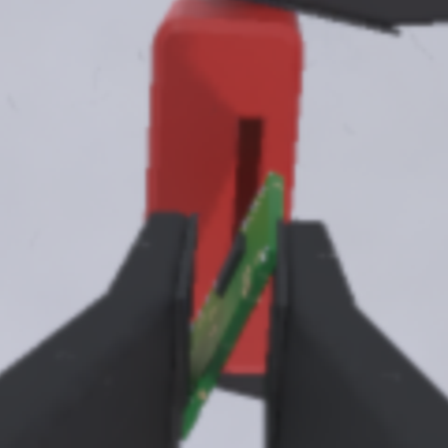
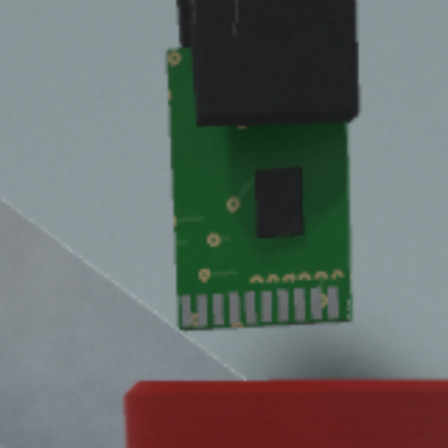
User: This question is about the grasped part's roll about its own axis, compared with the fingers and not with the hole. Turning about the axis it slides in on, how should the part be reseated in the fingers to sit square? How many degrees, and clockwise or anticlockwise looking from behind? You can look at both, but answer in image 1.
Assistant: 22 degrees anticlockwise
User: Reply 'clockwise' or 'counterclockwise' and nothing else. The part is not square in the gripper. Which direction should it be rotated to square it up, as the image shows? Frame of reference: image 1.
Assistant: counterclockwise
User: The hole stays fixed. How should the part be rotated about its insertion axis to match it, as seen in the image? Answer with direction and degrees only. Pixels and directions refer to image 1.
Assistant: counterclockwise 22 degrees
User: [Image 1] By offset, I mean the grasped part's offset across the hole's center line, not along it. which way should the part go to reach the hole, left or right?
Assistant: right
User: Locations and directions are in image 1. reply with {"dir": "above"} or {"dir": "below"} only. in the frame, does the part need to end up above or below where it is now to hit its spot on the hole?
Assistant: {"dir": "above"}
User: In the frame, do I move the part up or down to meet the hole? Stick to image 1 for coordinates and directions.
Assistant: up
